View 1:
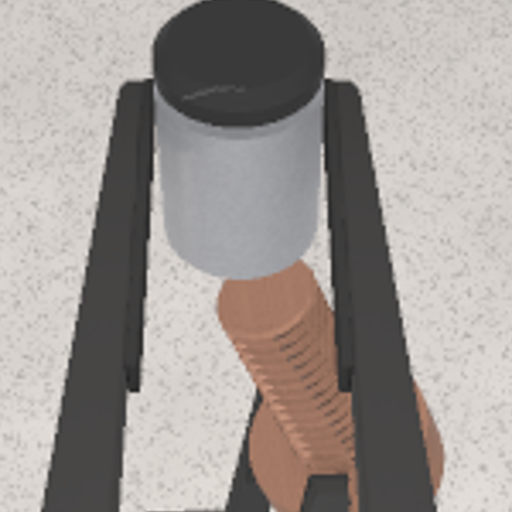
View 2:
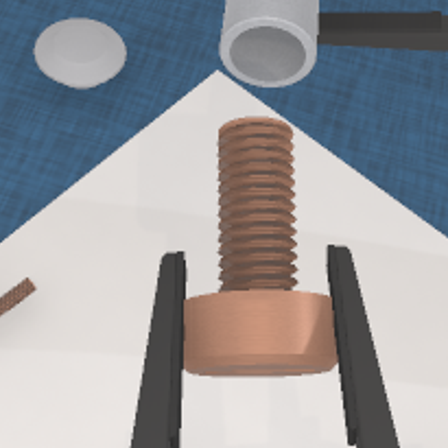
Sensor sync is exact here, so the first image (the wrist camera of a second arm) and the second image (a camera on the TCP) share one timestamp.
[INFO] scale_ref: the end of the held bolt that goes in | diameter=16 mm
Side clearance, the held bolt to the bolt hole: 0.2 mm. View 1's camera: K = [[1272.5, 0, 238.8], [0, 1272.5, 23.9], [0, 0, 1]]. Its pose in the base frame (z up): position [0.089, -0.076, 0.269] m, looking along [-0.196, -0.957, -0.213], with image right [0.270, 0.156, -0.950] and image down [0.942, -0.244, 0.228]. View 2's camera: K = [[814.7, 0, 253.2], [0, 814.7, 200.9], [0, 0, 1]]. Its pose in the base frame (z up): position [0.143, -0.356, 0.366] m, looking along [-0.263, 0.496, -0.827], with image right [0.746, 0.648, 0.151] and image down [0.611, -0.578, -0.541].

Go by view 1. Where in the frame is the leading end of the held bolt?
[264, 293]
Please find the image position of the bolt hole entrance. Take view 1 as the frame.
[241, 219]
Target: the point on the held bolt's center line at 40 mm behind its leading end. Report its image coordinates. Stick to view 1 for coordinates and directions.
[343, 442]
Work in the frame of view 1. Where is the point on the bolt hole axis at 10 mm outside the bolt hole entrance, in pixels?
[241, 266]
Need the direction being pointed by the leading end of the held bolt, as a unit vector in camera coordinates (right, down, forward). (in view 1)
[-0.34, -0.74, -0.58]
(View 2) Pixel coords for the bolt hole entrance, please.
[267, 55]
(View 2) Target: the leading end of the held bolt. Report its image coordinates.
[255, 130]
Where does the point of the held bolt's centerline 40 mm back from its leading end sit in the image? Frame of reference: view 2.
[258, 324]
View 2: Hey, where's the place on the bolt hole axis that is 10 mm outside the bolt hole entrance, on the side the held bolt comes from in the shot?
[264, 89]
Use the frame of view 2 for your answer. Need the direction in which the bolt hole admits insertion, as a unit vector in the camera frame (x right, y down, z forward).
[0.08, -0.81, 0.57]
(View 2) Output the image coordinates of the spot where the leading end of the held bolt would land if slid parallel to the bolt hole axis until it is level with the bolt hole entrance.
[261, 66]
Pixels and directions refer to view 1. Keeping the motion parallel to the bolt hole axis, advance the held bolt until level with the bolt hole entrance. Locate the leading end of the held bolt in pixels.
[264, 209]
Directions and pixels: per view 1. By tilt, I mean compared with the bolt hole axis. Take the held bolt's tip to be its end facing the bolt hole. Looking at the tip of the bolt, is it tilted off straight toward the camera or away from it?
Away
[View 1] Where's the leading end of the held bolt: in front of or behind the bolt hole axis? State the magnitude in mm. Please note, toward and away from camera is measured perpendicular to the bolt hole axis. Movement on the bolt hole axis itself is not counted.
Behind, 1.8 mm
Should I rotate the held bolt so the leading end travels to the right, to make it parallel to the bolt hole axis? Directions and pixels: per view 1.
Yes
